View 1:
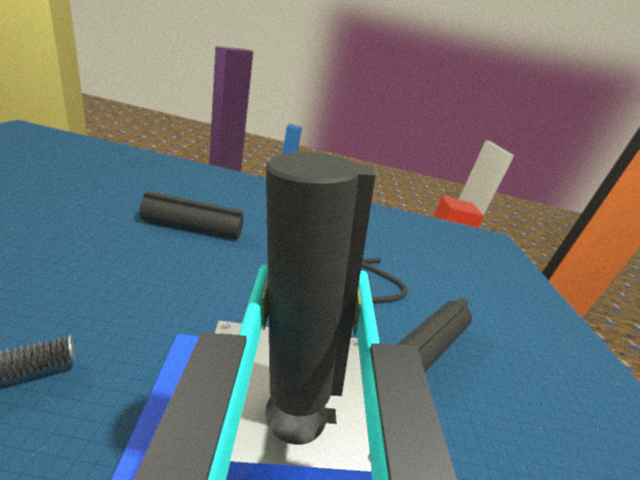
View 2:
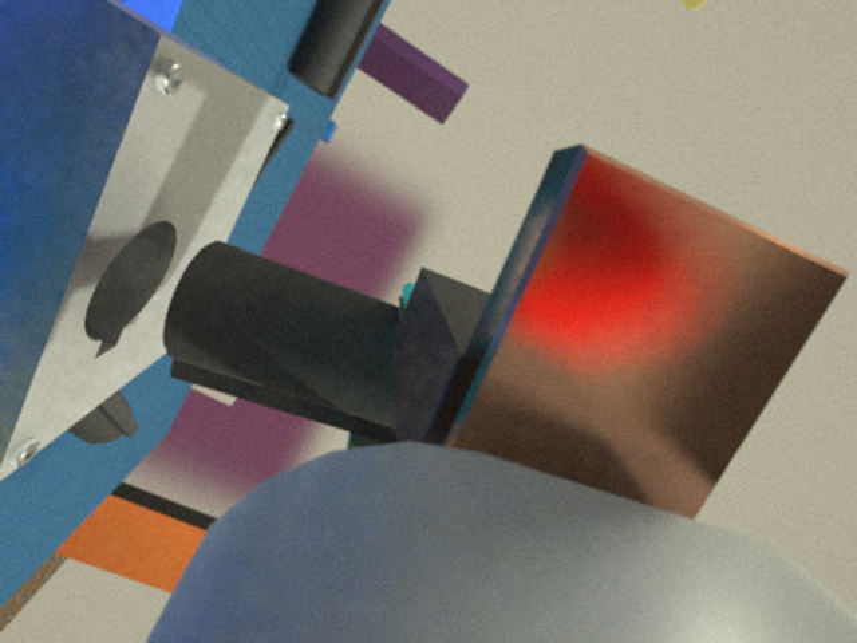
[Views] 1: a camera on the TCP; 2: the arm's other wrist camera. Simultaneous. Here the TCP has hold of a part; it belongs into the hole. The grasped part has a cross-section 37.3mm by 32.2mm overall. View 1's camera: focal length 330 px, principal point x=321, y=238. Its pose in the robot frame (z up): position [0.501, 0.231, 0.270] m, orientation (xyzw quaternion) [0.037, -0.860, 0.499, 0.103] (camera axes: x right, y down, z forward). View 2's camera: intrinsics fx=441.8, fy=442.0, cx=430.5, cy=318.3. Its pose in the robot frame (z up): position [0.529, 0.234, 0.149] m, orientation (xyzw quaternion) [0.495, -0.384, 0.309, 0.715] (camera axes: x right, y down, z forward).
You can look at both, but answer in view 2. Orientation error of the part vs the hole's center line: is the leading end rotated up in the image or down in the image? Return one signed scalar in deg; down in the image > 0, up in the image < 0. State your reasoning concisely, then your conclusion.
Leading end at x=194, y=297
50 mm back along its center line: x=377, y=360
If it were straight, that would be at x=366, y=383
The difference has a component of 24.9 px up in the image
At about 3.61 px/mm, that's 24.9 / 3.61 = 6.9 mm
Its back end leans asin(6.9 / 50) = 8° that way, so its leading end points down in the image
Answer: 8
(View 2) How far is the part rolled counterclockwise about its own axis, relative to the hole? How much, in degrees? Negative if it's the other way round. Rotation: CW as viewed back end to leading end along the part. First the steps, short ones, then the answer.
Across its leading end, its midline runs from x=177, y=357 to x=212, y=233
Matched to the hole, that would run from x=179, y=356 to x=211, y=234
So it's rolled about 3° clockwise
Answer: -3
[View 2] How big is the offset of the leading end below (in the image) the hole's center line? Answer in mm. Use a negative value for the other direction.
-2.6
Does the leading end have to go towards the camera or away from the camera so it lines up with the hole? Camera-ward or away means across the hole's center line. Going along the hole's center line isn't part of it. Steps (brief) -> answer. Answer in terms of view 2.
View 2: leading end at x=194, y=297, hole at x=135, y=280
View 1: leading end at x=300, y=388, hole at x=296, y=412
Let g be the gap along the axis, d the offset away from view 2's camera, and s the offset downward in view 2
s ≈ -2.6 mm
In view 2 it looks 13.0 mm out along the axis: 0.94 g + 0.33 d = 13.0
In view 1 it looks 11.3 mm out along the axis: 0.55 g + 0.82 d - 0.18 s = 11.3
Solving: g = 12.0 mm, d = 5.1 mm
Answer: Towards
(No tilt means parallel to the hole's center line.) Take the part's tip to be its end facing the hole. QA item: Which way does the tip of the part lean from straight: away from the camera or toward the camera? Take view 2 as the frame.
The tip leans 3° away from the camera.
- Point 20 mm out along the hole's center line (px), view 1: x=303, y=388
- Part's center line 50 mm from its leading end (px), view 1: x=304, y=315
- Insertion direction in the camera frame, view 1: [-0.21, 0.85, 0.48]
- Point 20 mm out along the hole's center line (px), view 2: x=215, y=319
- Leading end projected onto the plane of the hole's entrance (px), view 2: x=148, y=275
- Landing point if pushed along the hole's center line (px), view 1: x=296, y=402
